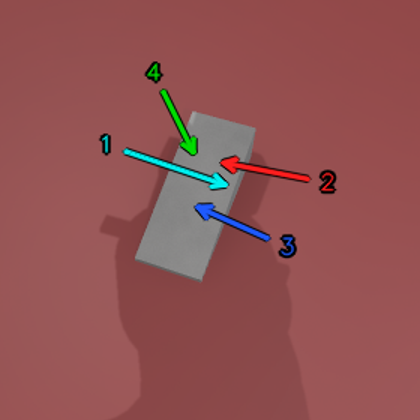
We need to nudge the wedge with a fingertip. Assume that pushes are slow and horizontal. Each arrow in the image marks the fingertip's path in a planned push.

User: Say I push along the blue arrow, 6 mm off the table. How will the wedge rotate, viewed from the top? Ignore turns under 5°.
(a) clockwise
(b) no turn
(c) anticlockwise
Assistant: a
